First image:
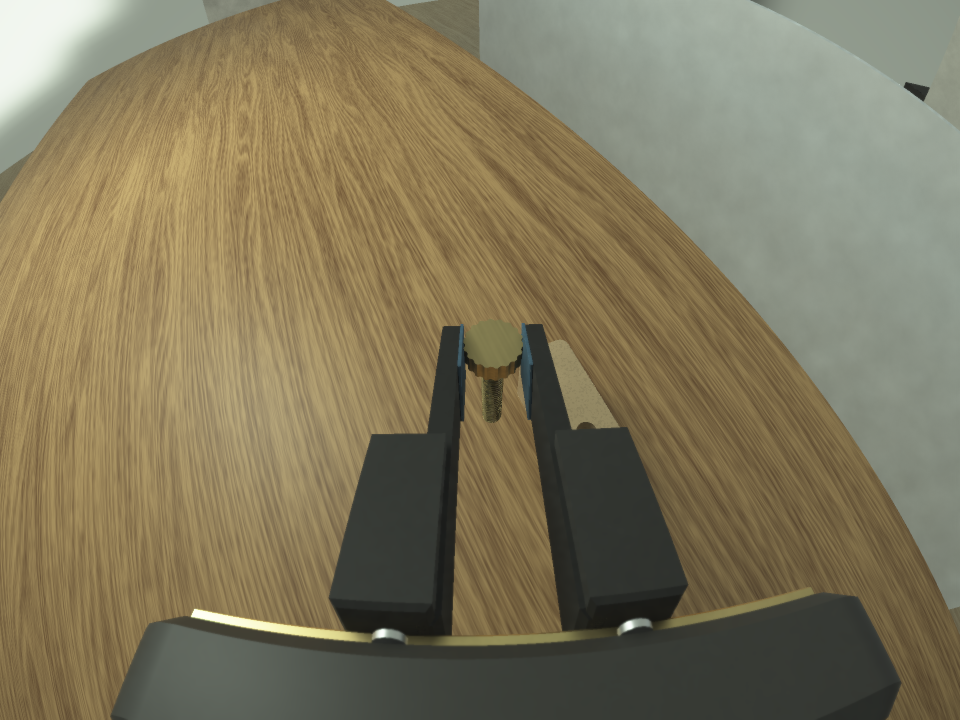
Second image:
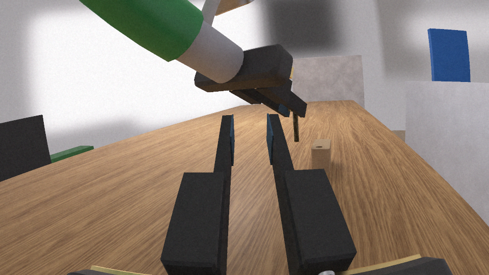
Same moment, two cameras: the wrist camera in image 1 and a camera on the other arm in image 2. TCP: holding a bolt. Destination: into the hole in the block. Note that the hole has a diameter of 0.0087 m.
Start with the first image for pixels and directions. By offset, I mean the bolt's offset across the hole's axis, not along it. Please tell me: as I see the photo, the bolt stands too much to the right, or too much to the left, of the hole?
Too much to the left
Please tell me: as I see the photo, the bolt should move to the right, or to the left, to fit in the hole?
To the right
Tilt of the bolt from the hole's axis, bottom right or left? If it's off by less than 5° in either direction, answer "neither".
neither
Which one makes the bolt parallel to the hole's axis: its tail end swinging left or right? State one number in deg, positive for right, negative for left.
-0.6
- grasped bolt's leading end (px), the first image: (491, 414)
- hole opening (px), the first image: (586, 431)
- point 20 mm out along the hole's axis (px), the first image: (596, 408)
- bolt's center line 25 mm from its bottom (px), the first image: (492, 383)
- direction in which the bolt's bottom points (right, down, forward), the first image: [0.00, 0.54, 0.84]
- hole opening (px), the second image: (319, 146)
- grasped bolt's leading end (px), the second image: (296, 141)
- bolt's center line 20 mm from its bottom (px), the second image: (295, 127)
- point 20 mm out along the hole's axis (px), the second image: (318, 131)
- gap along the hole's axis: 2.4 mm
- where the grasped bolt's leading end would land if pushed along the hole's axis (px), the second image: (296, 143)
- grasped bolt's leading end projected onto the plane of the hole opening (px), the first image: (491, 417)
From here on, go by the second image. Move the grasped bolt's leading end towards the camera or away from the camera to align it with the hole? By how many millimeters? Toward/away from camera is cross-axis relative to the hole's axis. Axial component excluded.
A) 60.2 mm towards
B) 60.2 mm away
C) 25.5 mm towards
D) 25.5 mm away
C
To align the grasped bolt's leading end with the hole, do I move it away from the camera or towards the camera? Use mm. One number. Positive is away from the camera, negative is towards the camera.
-25.5
